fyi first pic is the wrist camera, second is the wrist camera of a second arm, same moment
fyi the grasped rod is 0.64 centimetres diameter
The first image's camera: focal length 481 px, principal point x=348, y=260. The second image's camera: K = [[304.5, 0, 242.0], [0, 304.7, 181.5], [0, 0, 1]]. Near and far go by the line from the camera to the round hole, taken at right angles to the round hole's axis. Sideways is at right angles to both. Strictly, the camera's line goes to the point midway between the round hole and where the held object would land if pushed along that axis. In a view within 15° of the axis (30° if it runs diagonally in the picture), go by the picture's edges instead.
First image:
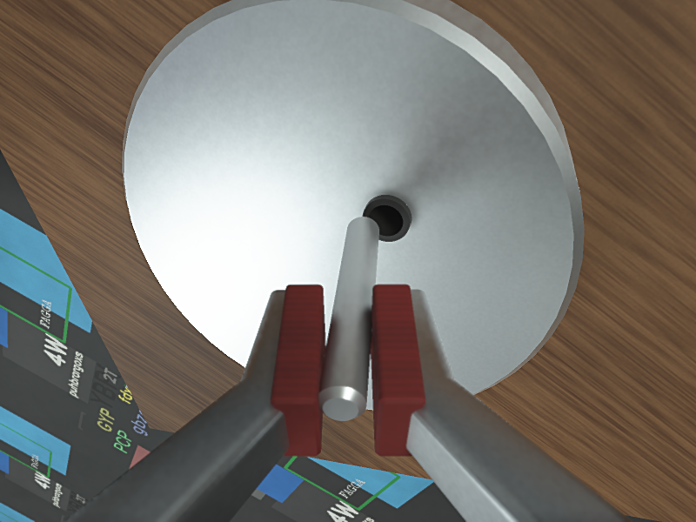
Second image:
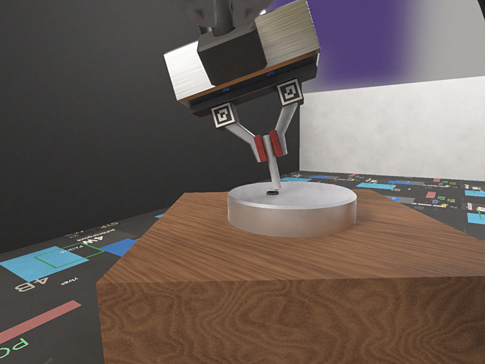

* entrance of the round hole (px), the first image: x=385, y=220
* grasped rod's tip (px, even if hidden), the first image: x=363, y=228
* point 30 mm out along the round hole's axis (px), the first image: x=340, y=317
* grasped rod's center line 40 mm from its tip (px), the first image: x=343, y=386
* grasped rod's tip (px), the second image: x=277, y=189
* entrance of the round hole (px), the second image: x=272, y=191
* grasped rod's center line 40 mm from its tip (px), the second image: x=267, y=139
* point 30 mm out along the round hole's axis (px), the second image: x=272, y=153
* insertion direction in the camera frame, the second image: [0.02, 0.99, 0.16]
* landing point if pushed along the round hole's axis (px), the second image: x=277, y=191
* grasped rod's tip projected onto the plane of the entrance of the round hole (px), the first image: x=365, y=224
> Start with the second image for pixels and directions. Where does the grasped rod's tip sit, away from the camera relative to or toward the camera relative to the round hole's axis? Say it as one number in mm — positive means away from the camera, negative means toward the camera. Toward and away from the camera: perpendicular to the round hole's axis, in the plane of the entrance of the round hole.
+1.4
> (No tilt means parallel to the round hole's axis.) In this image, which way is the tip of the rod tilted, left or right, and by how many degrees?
Right, 11.2 degrees
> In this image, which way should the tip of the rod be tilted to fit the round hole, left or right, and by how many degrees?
Left, 11.2 degrees
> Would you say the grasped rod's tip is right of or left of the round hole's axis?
right
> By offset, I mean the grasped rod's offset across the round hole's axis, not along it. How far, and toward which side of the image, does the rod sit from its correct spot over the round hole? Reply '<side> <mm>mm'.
right 4.2mm
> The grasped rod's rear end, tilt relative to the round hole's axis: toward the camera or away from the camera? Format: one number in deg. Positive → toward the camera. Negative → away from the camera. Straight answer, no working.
-0.9
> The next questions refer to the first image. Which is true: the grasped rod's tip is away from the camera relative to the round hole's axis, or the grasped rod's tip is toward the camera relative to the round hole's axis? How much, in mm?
away, 2.9 mm
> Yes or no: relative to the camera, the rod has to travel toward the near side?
Yes
